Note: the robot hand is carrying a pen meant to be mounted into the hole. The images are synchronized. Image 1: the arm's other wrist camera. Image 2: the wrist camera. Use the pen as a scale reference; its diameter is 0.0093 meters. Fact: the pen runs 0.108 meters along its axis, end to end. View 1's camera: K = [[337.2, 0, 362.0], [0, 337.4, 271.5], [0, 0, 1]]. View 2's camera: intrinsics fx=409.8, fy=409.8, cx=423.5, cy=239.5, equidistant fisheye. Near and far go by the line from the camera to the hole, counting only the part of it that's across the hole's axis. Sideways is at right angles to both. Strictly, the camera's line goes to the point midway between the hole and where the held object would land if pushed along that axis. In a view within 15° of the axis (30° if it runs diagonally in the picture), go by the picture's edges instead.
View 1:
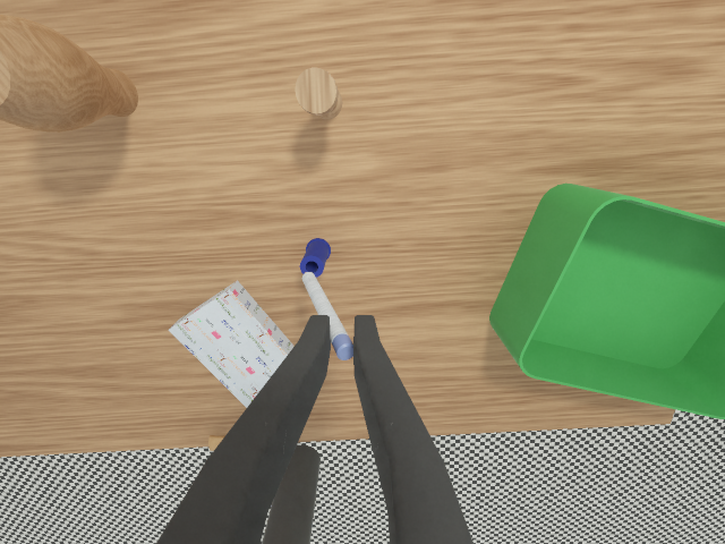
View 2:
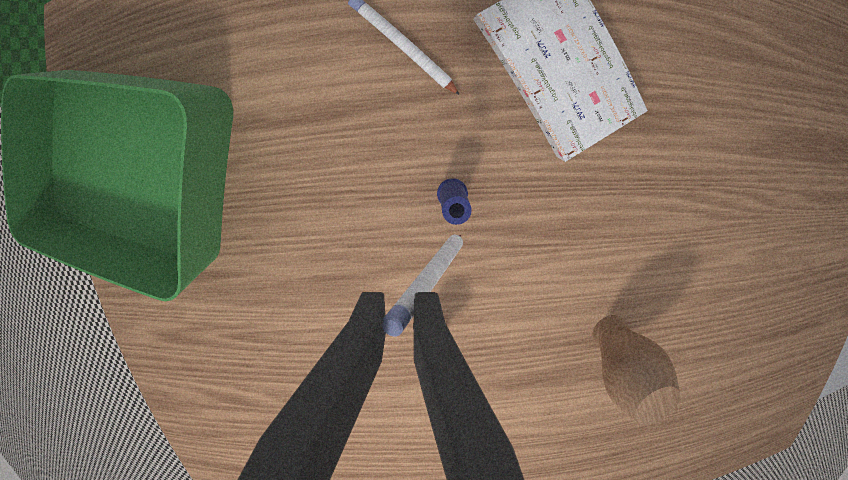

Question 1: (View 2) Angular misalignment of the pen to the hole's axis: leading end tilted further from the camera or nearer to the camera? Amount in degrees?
5° further

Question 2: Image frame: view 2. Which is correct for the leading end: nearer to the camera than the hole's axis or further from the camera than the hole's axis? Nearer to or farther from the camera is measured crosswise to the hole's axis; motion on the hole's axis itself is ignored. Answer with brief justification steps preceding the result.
View 2: leading end at (460, 235), hole at (456, 210)
View 1: leading end at (305, 272), hole at (311, 267)
Let g be the gap along the axis, d the offset away from view 2's camera, and s the offset to the right in view 2
s ≈ -1.6 mm
In view 2 it looks 15.4 mm out along the axis: 0.31 g + 0.95 d + 0.01 s = 15.4
In view 1 it looks 5.3 mm out along the axis: 0.38 g - 0.73 d + 0.57 s = 5.3
Solving: g = 29.2 mm, d = 6.7 mm
Answer: further

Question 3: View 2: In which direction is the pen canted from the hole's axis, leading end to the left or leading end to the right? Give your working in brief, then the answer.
Leading end at (460, 235)
50 mm back along its center line: (436, 268)
If it were straight, that would be at (468, 270)
The difference has a component of 31.1 px to the left
At about 1.97 px/mm, that's 31.1 / 1.97 = 15.8 mm
Its rear end leans asin(15.8 / 50) = 18° that way, so its leading end points to the right
Answer: right
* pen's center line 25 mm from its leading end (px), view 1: (312, 285)
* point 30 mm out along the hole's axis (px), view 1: (306, 281)
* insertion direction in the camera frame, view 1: [0.00, -0.37, 0.93]
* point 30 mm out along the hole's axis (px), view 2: (460, 225)
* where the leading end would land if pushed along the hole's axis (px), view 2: (456, 220)
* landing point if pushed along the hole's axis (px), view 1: (311, 259)
